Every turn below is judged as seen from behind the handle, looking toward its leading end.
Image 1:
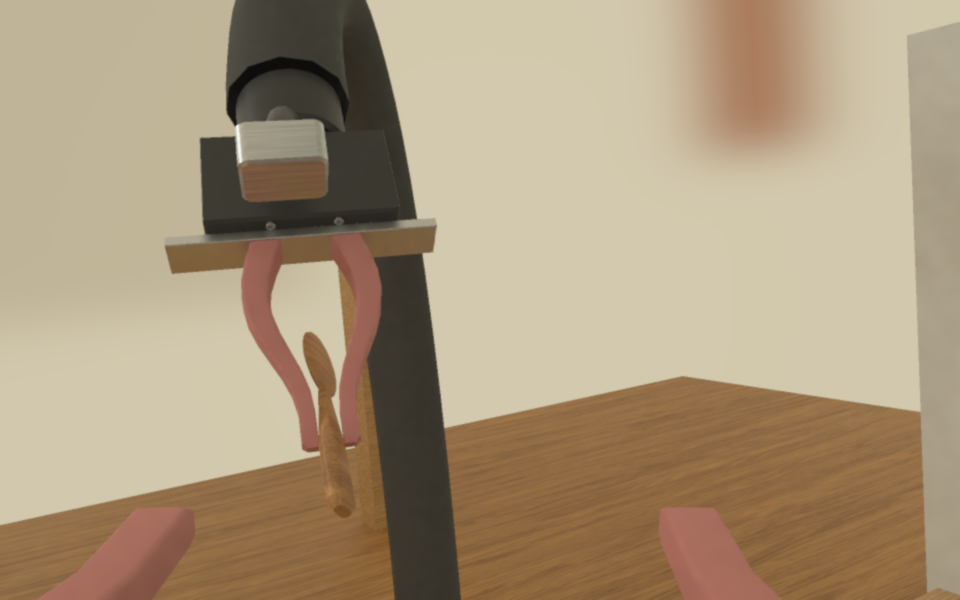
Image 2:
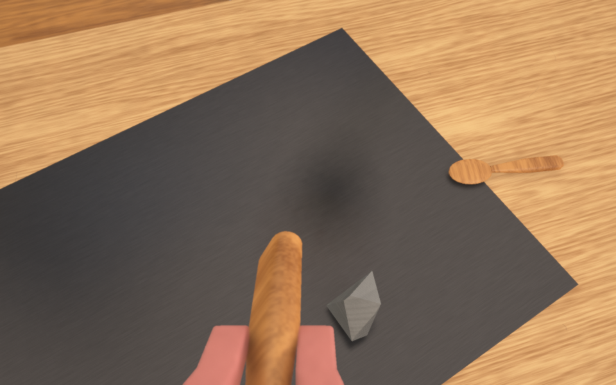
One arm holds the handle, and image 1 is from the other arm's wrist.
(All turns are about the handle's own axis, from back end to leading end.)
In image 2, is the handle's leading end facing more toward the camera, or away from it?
Away
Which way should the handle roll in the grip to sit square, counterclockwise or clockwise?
Counterclockwise
